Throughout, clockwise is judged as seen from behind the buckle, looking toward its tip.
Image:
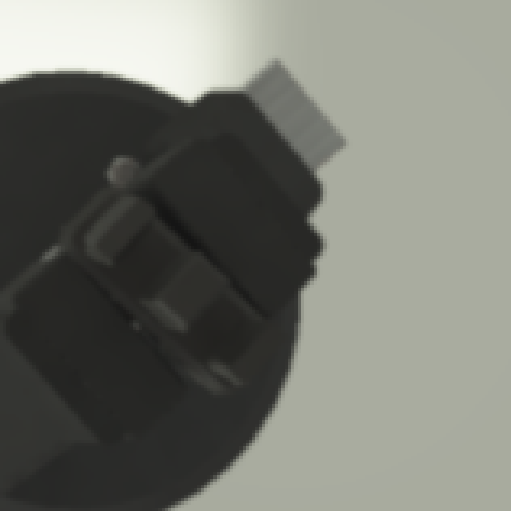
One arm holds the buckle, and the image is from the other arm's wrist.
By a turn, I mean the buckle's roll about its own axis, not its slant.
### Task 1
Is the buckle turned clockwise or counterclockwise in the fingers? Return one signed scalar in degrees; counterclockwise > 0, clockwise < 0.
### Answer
-5
